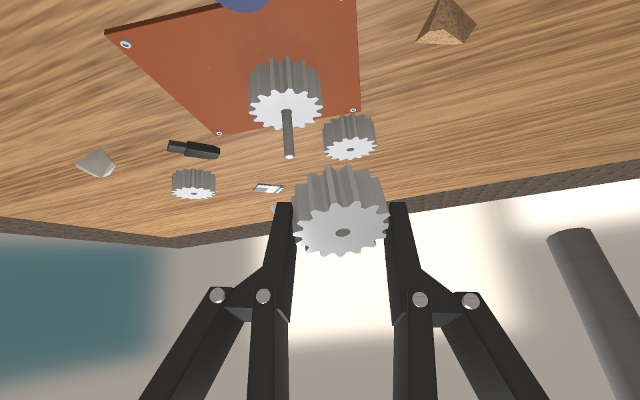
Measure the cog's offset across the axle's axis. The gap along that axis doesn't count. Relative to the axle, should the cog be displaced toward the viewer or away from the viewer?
Away from the viewer
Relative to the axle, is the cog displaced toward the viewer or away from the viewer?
Toward the viewer
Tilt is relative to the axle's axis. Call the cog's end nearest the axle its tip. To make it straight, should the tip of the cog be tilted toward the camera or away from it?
The tip should be tilted 23.7° toward the camera.
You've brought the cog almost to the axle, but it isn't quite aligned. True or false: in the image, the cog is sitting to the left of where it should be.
False
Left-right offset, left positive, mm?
-20.5 mm
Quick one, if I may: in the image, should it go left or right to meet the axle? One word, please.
left
